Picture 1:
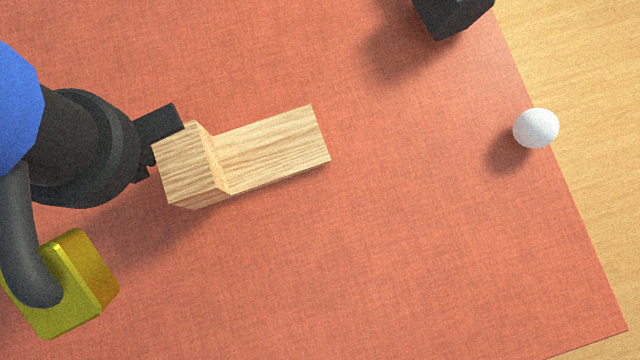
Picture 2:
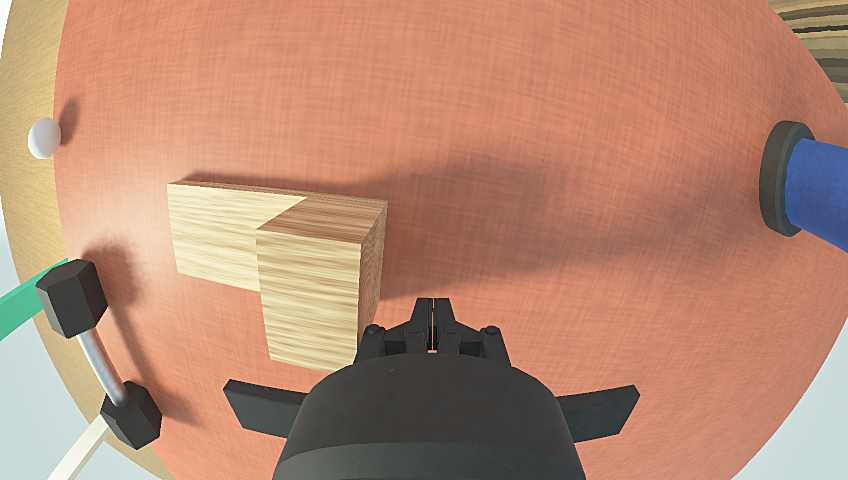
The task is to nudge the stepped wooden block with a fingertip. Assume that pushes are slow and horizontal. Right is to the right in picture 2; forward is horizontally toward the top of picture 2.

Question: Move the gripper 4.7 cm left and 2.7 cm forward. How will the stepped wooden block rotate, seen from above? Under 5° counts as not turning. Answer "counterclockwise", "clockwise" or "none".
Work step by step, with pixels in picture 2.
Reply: The push goes from (433, 309) to (326, 252).
In picture 2, it goes mostly left.
The center of mass is at (293, 260). Projected to the push's height, it's at (289, 264).
The push's line passes above the center of mass.
Pushing left, above the center of mass, turns it counterclockwise.
Answer: counterclockwise
